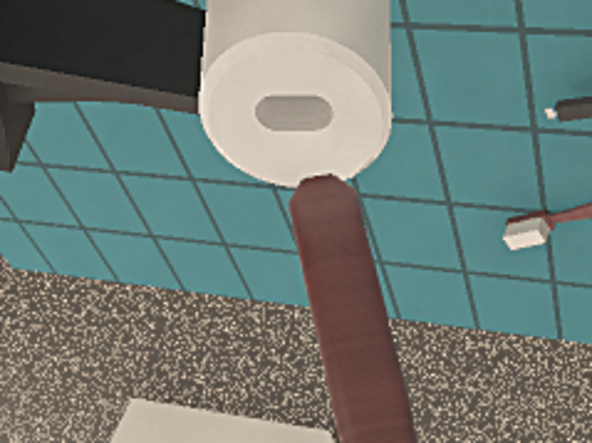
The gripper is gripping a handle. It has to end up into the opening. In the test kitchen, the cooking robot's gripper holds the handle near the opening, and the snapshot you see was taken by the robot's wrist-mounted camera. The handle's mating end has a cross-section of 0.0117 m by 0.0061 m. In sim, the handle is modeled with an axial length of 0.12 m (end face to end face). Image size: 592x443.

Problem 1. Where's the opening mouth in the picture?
(294, 113)
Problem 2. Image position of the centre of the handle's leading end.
(319, 183)
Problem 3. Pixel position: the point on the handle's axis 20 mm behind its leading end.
(341, 277)
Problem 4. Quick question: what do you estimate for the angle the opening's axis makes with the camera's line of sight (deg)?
42
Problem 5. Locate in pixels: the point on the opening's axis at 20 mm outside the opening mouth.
(291, 206)
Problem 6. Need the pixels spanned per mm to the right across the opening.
6.1
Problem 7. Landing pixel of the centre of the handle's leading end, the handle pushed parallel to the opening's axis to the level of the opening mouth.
(319, 140)
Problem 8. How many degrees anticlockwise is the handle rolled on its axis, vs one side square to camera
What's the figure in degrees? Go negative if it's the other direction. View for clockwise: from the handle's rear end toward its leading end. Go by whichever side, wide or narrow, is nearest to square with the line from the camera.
-5
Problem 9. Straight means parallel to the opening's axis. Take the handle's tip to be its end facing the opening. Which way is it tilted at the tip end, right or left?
left
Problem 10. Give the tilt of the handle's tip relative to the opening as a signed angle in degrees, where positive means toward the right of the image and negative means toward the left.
-11°
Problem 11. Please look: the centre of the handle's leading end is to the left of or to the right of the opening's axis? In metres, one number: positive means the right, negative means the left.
0.004
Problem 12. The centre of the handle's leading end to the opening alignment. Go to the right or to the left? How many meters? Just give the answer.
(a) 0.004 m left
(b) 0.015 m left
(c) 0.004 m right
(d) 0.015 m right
a
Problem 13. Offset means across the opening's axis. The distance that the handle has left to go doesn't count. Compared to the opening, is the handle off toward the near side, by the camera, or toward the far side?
Toward the far side, 5 mm.
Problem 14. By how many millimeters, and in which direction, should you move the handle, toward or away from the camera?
5 mm toward the camera
